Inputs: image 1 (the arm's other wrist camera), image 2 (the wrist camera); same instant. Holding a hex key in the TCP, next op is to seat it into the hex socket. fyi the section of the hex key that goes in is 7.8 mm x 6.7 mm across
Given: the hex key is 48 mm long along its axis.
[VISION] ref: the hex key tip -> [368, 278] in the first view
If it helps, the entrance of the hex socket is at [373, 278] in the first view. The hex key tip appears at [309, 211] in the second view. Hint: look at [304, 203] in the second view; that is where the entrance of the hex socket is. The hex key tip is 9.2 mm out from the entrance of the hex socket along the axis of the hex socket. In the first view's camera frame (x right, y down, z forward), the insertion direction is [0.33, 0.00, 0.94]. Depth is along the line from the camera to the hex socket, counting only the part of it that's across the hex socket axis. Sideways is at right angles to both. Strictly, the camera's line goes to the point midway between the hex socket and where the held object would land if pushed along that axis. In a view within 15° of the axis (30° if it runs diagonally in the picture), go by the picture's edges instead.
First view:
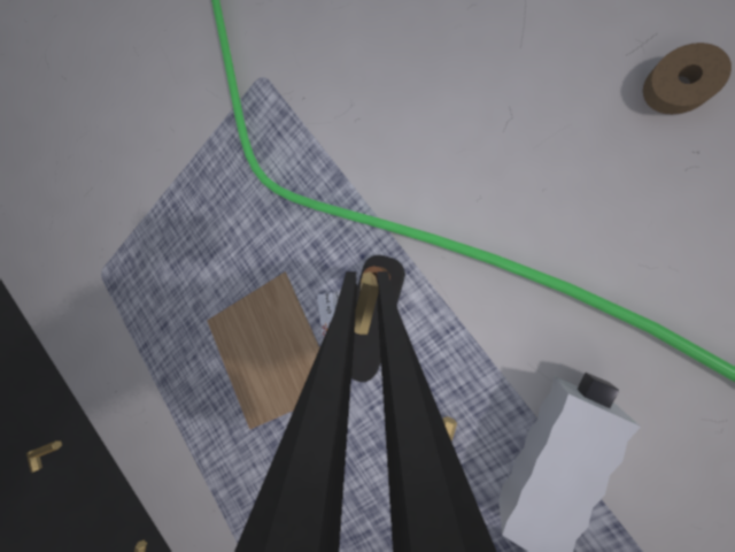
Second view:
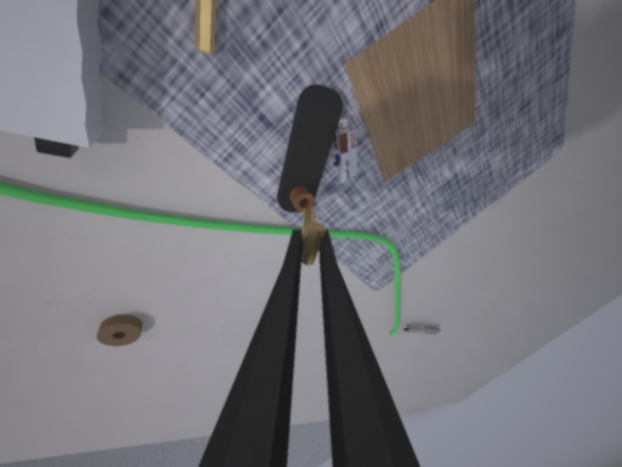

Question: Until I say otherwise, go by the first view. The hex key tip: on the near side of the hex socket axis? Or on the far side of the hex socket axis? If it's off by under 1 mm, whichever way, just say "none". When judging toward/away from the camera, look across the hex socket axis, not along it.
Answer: none

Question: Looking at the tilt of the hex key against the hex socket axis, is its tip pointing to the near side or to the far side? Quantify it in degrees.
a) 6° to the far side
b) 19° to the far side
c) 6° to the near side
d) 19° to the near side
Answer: b

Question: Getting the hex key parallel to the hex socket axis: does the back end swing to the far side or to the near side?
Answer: Far side

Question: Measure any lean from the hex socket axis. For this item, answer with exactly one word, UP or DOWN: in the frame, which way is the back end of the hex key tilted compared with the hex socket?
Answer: DOWN

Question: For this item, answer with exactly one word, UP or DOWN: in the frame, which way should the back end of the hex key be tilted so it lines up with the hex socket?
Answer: UP
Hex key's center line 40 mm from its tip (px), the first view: [368, 291]
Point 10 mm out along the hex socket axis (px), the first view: [367, 278]
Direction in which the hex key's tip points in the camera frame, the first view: [0.00, -0.12, 0.99]
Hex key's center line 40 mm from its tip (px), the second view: [308, 249]
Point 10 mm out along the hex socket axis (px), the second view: [309, 211]
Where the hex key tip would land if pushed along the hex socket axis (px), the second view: [304, 203]
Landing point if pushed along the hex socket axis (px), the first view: [373, 278]
